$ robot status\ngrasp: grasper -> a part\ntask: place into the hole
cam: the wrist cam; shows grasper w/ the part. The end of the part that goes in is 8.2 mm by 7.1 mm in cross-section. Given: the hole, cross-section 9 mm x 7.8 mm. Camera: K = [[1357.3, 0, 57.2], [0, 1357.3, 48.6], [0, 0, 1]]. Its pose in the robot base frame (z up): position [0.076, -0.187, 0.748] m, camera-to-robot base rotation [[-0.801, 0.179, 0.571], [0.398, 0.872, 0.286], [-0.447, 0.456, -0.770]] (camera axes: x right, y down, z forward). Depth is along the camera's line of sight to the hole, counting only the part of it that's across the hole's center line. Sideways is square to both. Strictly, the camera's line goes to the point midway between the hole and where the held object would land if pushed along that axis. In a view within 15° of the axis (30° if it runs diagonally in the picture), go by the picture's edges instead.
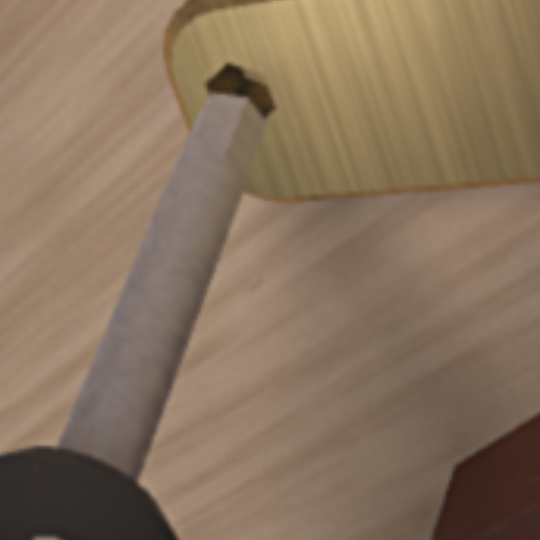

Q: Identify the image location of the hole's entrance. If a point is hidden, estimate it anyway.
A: (240, 95)
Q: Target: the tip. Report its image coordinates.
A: (233, 114)
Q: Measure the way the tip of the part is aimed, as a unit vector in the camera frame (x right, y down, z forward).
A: [0.36, -0.66, 0.66]
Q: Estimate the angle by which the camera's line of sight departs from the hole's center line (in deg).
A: 36°
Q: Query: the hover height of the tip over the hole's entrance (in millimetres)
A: 3.0 mm
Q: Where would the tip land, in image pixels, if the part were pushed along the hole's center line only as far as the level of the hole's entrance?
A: (242, 102)
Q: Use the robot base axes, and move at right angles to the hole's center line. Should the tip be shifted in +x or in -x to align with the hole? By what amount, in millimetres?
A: -x, 0.1 mm
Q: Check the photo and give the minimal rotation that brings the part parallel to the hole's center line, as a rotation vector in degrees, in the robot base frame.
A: [14, -1, 0]
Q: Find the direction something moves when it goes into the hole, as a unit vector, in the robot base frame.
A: [0.00, 0.00, -1.00]
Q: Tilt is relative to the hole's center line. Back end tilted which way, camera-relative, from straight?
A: Away from the camera.
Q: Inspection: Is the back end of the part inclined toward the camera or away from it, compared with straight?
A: The back end is inclined 10° away from the camera.
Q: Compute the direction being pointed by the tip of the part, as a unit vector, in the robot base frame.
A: [-0.02, -0.24, -0.97]
